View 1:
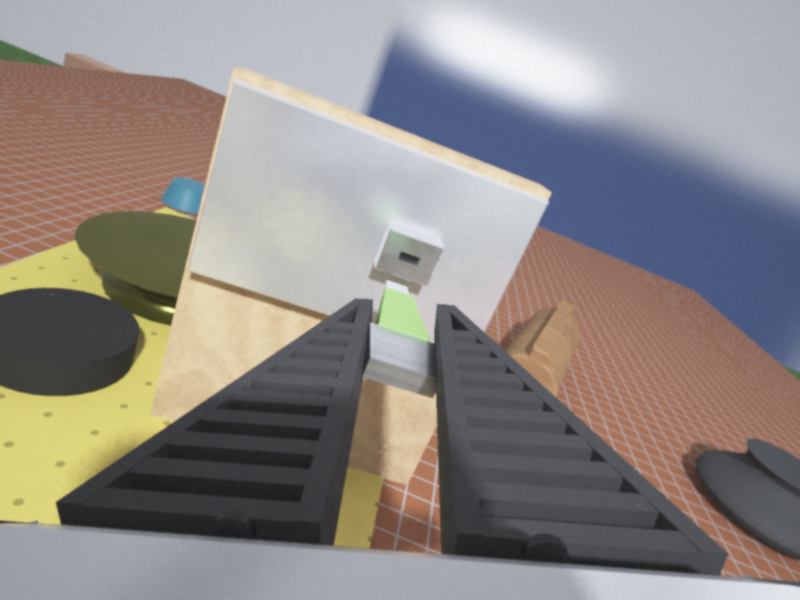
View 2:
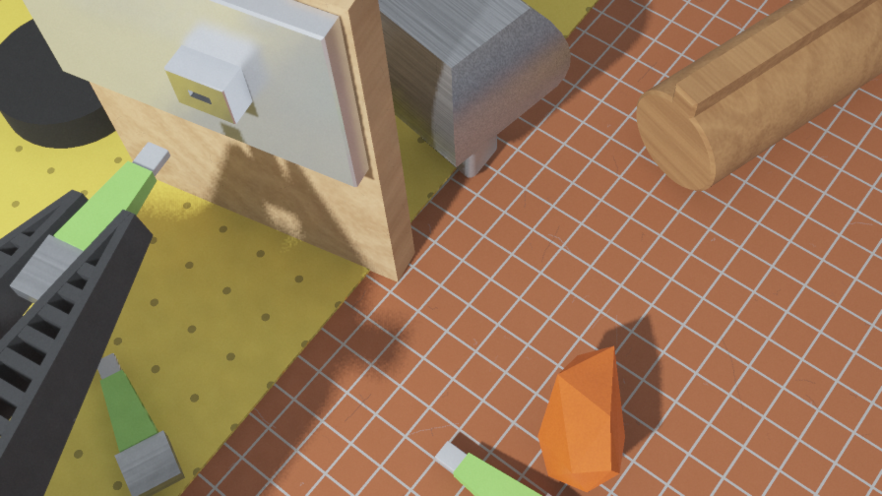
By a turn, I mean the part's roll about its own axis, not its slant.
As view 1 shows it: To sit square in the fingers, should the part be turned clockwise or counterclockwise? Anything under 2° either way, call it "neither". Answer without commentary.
Counterclockwise
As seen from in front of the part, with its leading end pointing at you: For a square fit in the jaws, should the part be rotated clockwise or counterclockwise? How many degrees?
17° clockwise
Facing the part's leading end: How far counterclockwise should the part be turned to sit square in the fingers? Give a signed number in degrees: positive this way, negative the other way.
-17
